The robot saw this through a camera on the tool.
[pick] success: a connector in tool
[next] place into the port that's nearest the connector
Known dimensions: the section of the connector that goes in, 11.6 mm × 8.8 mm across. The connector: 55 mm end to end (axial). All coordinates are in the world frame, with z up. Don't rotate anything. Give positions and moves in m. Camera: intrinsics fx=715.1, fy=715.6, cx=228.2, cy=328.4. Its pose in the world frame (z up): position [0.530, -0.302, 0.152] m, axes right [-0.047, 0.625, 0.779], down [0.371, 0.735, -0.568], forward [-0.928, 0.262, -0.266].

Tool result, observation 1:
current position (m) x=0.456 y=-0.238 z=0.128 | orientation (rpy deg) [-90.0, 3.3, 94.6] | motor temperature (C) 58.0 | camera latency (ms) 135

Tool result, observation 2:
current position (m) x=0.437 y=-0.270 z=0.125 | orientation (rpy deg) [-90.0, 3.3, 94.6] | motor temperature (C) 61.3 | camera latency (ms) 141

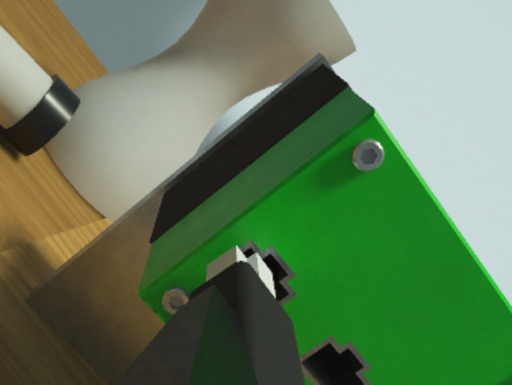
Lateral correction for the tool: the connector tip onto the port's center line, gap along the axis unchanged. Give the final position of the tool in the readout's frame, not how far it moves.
x=0.437 y=-0.267 z=0.126

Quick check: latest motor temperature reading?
61.3 C

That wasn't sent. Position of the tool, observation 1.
x=0.456 y=-0.238 z=0.128

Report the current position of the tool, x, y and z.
x=0.437 y=-0.270 z=0.125
